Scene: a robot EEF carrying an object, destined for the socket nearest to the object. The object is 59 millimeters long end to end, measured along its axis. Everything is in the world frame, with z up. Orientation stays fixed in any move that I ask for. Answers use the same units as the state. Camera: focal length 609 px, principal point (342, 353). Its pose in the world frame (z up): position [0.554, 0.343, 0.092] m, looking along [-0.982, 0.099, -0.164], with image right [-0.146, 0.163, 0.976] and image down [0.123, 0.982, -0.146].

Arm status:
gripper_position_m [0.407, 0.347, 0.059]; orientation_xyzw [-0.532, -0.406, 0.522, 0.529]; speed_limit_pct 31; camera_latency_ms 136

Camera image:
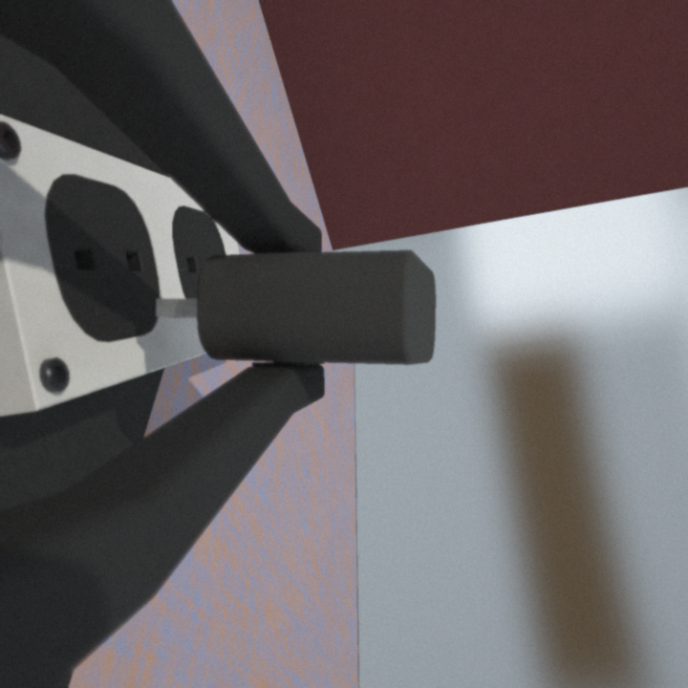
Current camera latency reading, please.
136 ms
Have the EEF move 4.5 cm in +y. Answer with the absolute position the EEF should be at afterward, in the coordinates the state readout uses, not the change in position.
[0.407, 0.392, 0.059]
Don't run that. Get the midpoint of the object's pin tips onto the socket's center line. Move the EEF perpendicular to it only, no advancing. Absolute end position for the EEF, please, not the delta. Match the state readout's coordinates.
[0.416, 0.332, 0.059]
